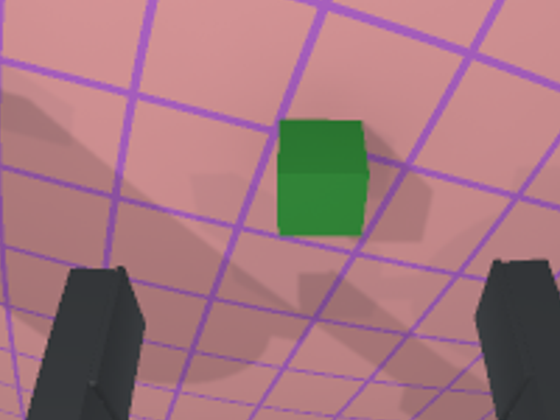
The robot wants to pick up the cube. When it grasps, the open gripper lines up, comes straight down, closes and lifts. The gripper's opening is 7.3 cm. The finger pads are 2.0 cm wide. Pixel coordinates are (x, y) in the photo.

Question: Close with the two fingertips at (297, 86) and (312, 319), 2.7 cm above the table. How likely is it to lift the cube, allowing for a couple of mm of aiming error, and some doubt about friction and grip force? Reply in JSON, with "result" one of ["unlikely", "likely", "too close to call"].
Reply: {"result": "unlikely"}
